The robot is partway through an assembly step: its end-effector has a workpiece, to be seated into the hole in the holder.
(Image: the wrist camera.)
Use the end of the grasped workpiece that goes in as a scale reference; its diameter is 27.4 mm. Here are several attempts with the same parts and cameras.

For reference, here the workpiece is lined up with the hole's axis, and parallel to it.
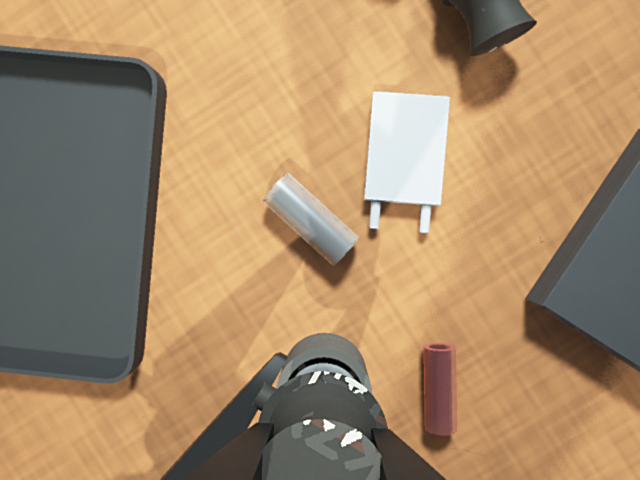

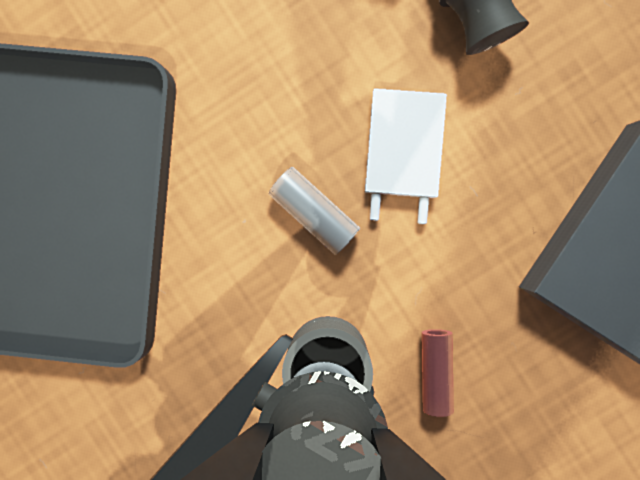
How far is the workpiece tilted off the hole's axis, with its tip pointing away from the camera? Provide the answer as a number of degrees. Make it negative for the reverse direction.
-1
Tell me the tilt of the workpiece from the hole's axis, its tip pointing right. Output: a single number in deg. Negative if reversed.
0
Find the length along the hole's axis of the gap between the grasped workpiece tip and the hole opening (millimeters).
16 mm
